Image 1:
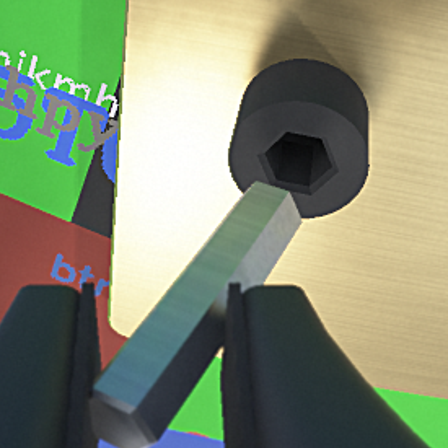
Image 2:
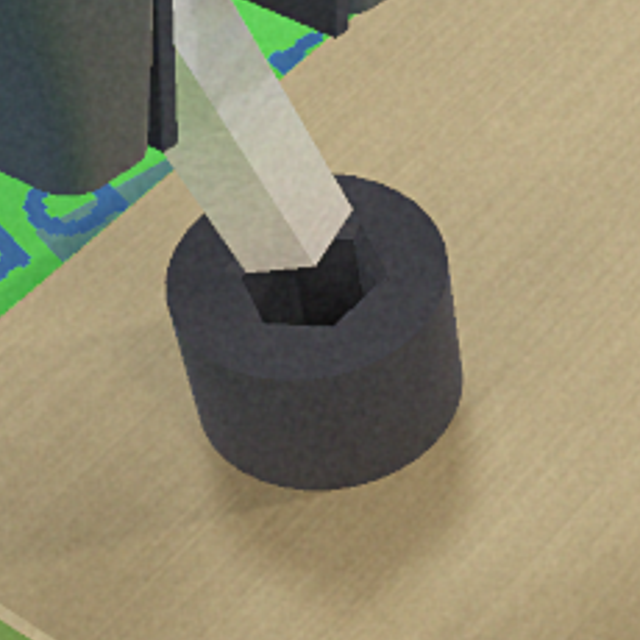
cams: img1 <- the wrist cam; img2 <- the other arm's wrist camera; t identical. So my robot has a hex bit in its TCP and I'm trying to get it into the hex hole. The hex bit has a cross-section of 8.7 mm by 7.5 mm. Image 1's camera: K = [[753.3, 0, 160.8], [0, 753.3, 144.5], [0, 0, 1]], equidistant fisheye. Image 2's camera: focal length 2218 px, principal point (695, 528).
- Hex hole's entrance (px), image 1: (298, 163)
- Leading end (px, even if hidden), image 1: (271, 208)
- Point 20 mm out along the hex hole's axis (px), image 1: (283, 269)
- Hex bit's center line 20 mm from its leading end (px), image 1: (196, 313)
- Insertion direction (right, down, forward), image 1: [0.22, -0.55, 0.80]
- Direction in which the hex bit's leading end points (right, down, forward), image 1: [0.49, -0.48, 0.73]
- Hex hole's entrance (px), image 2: (307, 272)
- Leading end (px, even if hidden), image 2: (287, 220)
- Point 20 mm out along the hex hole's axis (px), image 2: (258, 35)
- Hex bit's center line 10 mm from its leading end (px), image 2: (230, 131)
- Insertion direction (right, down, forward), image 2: [0.00, 0.60, 0.80]
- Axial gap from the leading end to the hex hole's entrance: 7.9 mm
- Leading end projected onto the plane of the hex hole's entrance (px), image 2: (305, 306)
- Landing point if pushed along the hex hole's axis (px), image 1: (277, 171)

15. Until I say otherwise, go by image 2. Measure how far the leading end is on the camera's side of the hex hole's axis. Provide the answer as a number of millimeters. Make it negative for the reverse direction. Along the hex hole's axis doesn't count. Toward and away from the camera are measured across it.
3.0

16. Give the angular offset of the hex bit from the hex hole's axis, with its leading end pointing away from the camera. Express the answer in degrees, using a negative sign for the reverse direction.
10.9

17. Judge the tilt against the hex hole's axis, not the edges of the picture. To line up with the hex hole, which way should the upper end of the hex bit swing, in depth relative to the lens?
Away from the lens

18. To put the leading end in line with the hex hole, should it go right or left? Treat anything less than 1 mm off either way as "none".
none
